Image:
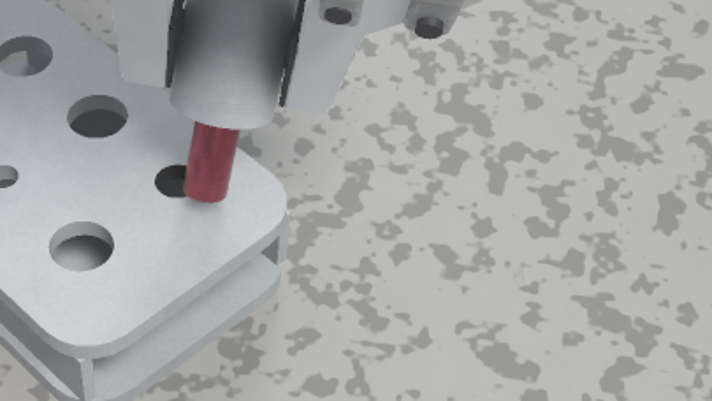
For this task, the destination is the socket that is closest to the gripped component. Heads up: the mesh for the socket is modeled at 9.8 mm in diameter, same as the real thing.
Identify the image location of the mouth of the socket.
(177, 181)

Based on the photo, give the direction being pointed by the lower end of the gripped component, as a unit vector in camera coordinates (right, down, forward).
[-0.14, 0.79, 0.60]

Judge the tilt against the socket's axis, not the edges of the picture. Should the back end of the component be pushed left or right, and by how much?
Left, 10°

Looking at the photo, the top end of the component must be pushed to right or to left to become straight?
left

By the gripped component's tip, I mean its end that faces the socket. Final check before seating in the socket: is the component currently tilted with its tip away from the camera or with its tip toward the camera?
It is tilted with its tip 20° toward the camera.

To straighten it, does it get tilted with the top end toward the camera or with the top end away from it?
Top toward

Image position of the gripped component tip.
(204, 192)

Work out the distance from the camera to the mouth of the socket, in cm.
29.5 cm

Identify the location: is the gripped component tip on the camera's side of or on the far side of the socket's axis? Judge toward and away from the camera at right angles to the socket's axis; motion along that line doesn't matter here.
camera's side

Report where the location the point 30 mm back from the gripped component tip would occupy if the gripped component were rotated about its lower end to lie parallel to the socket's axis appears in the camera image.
(205, 84)

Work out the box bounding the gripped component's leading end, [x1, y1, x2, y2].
[183, 182, 225, 202]

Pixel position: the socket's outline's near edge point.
(177, 198)
